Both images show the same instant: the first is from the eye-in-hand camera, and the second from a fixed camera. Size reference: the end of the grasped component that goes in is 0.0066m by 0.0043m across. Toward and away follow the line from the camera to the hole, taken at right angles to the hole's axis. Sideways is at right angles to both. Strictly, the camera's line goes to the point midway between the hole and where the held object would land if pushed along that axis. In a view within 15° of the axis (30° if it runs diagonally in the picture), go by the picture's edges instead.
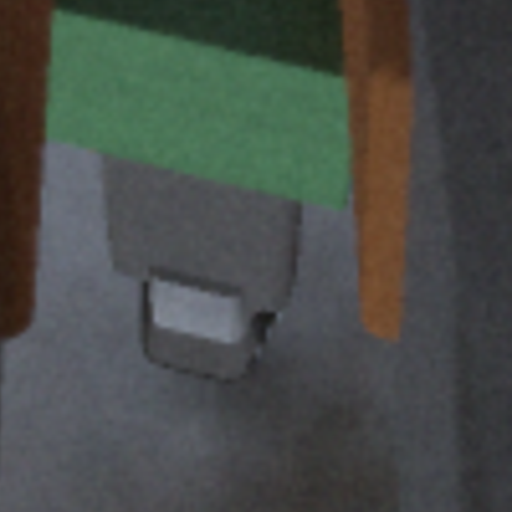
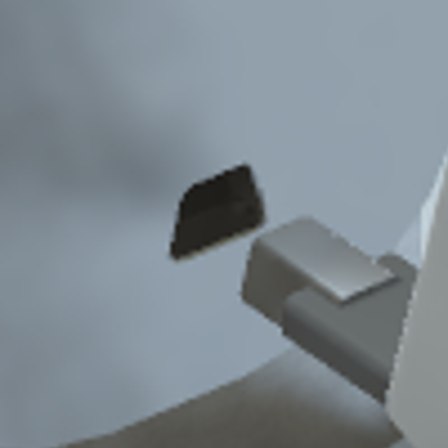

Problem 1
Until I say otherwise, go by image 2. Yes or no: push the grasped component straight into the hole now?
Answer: Yes. It's lined up and straight, so guide it straight in.
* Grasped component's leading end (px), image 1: [204, 294]
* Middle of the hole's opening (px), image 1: [202, 324]
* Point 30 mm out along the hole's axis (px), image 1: [202, 148]
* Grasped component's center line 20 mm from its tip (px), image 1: [202, 175]
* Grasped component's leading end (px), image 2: [281, 254]
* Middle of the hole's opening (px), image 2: [218, 210]
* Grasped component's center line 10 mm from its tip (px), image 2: [382, 324]
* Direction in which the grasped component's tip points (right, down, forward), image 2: [-0.65, -0.43, 0.62]
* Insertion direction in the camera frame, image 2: [-0.65, -0.43, 0.63]
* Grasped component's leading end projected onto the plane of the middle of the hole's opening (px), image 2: [216, 209]
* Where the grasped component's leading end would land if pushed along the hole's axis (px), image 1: [204, 327]
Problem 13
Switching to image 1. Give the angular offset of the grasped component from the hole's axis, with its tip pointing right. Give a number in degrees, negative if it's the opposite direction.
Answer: 0
